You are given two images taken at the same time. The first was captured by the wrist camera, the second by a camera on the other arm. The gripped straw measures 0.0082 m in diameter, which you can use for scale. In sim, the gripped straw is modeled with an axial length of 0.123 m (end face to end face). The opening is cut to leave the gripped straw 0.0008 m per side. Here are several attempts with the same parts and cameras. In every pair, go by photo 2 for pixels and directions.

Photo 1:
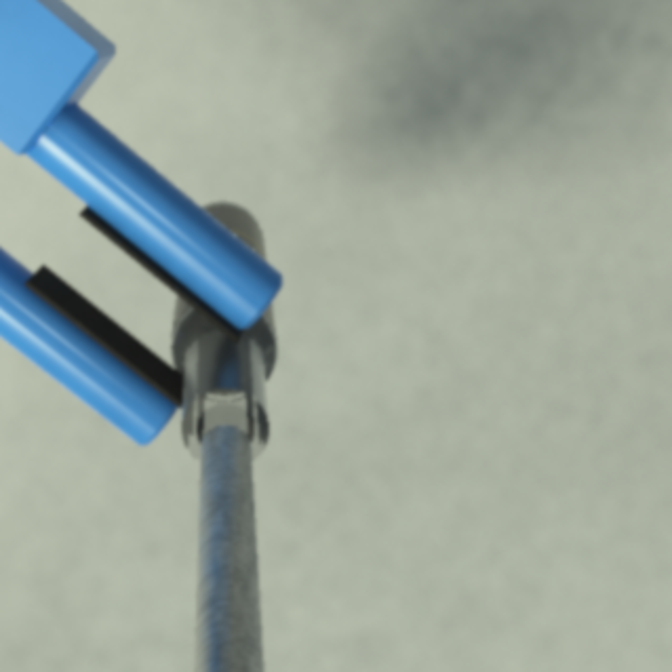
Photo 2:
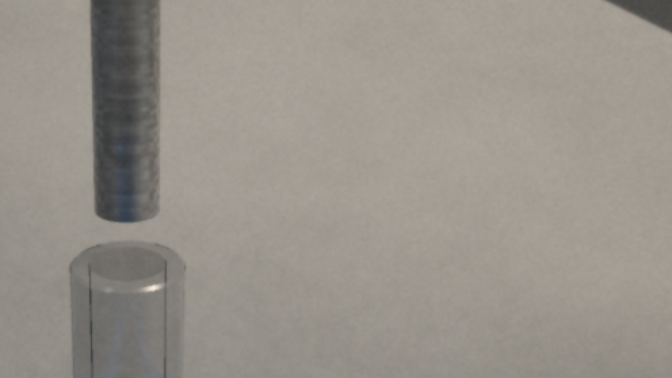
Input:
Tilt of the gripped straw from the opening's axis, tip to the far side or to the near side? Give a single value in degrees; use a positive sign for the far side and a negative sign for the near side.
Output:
0
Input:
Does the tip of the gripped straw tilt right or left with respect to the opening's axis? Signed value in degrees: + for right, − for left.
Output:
0
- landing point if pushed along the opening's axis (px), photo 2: (127, 263)
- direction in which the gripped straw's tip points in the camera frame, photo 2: [-0.01, 0.96, 0.29]

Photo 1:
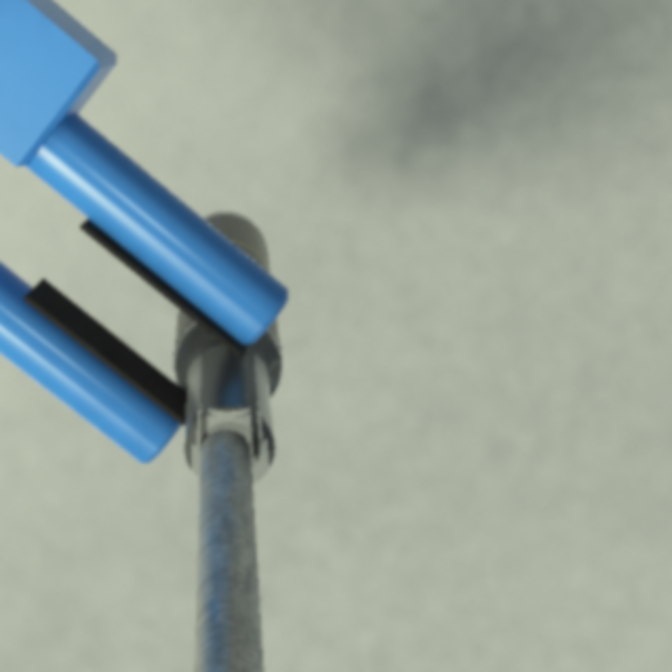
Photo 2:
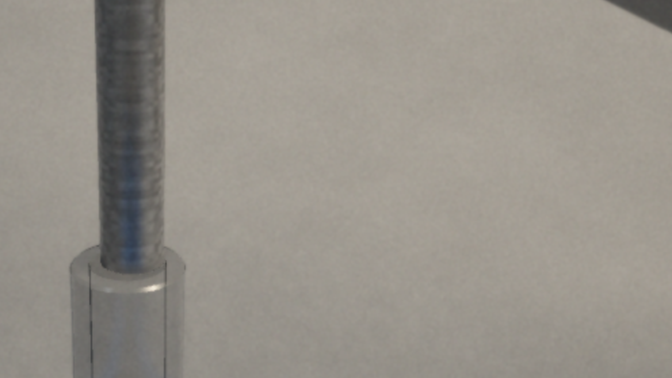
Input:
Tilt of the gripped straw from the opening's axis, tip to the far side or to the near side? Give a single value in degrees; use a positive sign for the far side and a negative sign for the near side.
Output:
0
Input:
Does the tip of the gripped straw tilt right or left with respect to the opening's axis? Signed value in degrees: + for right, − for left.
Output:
0
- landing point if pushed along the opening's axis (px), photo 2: (132, 264)
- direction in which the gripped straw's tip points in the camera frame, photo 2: [0.00, 0.96, 0.29]

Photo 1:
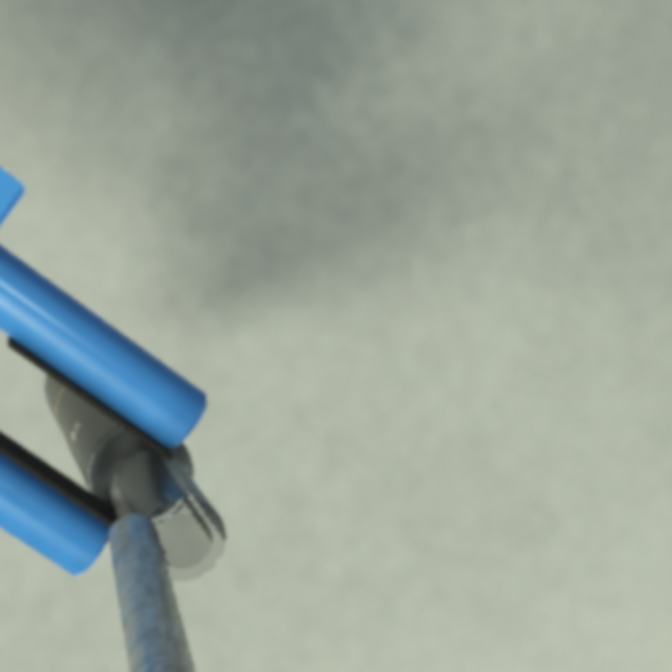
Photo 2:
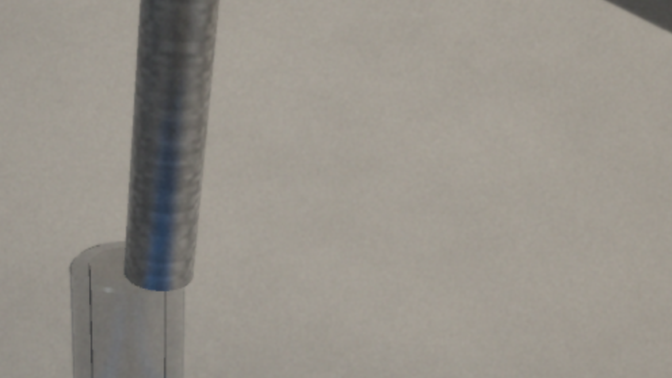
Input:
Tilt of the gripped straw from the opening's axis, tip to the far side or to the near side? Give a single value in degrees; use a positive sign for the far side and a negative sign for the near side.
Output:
+5
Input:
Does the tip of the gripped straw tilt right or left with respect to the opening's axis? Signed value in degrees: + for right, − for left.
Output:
-4
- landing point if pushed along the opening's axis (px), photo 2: (158, 294)
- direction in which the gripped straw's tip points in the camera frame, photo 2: [-0.07, 0.93, 0.36]

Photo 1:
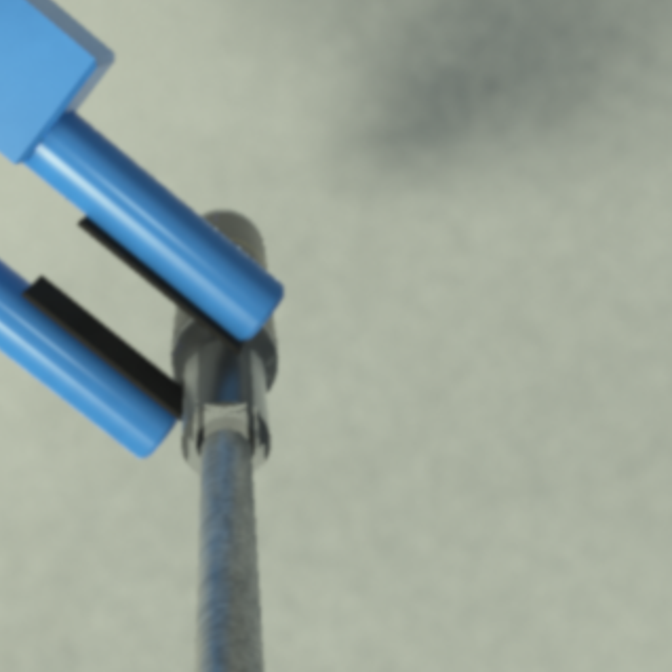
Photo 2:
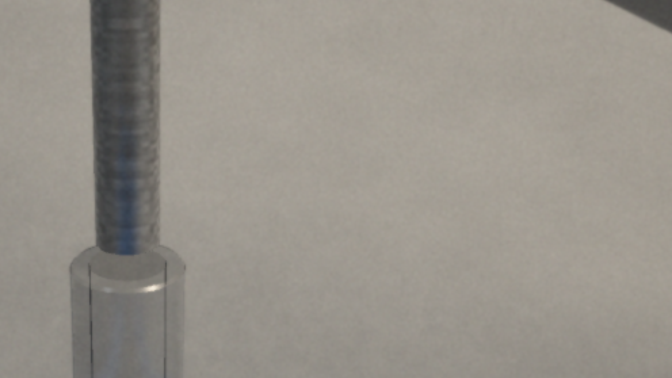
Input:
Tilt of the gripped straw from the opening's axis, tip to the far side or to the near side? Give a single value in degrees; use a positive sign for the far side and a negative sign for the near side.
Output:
0
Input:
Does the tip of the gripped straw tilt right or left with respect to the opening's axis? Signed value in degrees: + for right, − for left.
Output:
0
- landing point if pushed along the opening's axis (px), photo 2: (128, 263)
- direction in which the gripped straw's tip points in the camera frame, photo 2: [0.00, 0.96, 0.29]
